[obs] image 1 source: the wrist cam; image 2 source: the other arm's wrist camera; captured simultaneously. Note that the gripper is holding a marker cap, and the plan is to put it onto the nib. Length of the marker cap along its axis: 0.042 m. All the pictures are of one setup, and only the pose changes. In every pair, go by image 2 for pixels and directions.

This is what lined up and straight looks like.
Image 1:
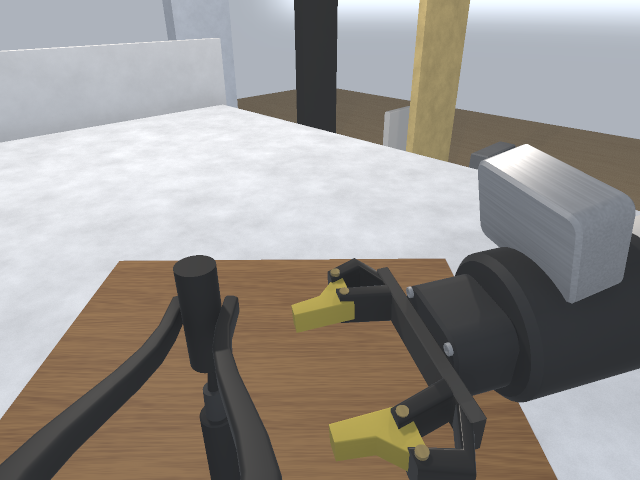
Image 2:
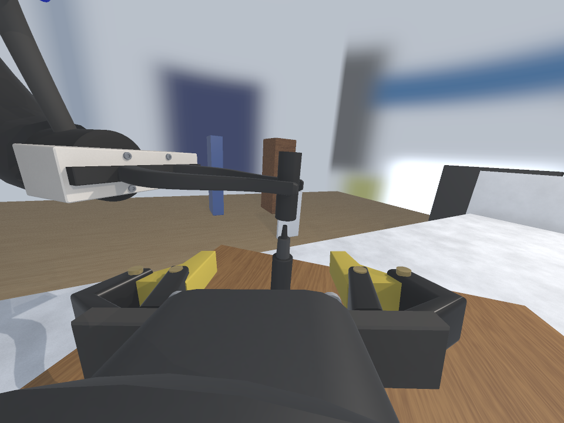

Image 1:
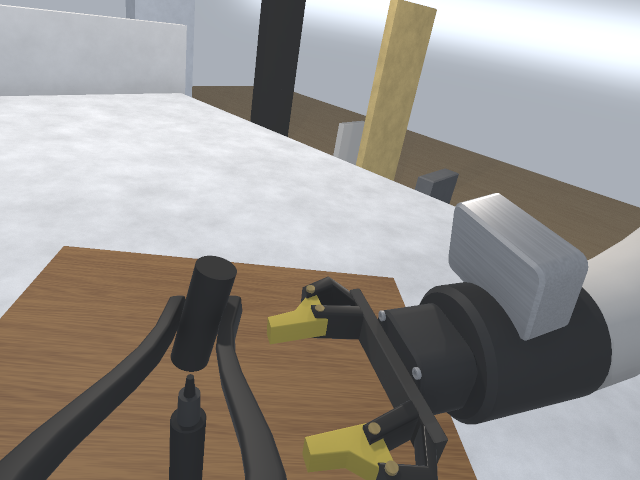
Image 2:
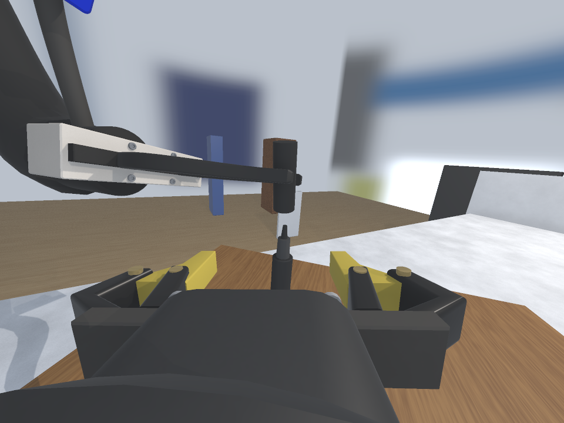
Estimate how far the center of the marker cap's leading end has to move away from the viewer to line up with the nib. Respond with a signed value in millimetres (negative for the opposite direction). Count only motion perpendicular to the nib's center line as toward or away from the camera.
-1
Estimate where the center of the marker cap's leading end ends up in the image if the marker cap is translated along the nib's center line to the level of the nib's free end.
(282, 224)
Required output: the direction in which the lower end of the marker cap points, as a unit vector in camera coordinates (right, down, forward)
[-0.01, 0.90, 0.43]

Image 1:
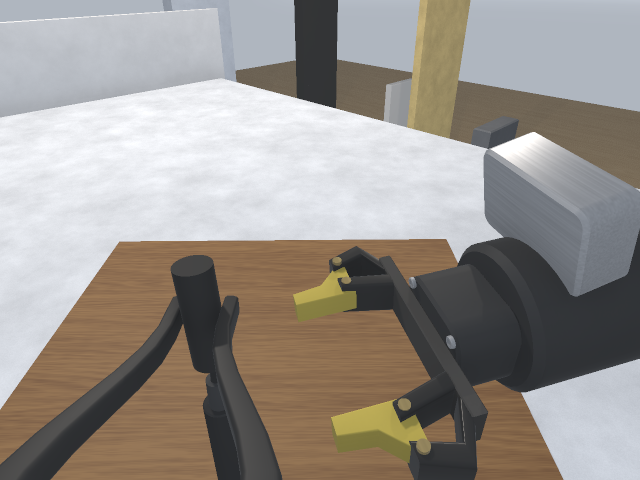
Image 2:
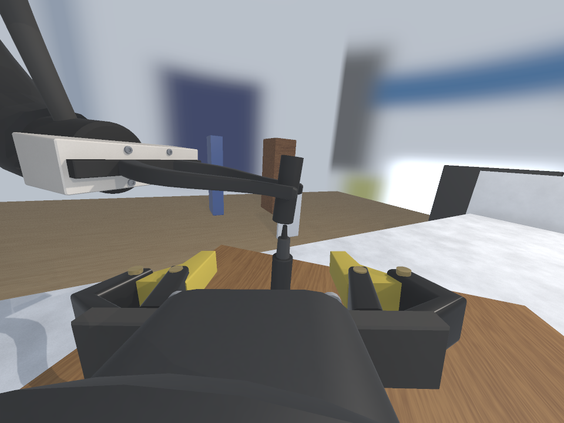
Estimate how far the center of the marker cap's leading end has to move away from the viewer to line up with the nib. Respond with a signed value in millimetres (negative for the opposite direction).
0
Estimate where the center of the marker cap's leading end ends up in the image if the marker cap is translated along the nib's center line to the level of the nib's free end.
(282, 225)
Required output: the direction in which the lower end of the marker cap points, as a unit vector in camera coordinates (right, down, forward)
[-0.14, 0.96, 0.25]
